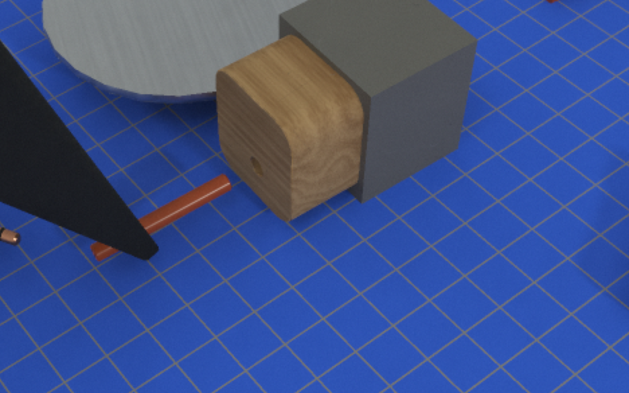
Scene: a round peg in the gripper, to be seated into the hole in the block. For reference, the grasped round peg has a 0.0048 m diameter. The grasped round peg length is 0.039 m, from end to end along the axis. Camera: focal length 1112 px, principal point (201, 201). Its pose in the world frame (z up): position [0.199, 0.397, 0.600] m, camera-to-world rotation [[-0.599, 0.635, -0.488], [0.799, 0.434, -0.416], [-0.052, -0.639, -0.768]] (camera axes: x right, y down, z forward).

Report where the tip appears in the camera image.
(227, 181)
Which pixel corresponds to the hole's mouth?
(256, 166)
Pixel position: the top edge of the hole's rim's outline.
(251, 158)
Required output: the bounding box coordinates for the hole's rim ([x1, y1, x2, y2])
[250, 158, 262, 175]
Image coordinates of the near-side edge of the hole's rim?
(259, 165)
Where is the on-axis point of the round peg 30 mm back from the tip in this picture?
(126, 236)
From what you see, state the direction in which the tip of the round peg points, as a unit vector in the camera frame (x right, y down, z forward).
[0.86, -0.47, 0.19]
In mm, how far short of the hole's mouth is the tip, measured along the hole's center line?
7 mm
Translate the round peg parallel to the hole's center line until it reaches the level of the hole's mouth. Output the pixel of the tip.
(250, 168)
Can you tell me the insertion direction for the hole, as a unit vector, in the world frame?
[-0.94, 0.34, 0.00]
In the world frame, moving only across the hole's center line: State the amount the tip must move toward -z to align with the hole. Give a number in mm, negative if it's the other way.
-3
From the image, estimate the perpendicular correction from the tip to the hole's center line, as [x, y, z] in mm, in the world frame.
[0.9, 2.5, 3.2]
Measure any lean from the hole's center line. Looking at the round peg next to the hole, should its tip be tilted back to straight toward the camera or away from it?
Its tip should be tilted back away from the camera.
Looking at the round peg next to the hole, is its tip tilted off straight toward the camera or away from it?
Its tip is tilted off toward the camera.
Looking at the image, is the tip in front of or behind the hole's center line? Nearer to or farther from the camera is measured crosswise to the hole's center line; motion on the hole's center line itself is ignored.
behind
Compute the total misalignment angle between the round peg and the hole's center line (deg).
7.6°
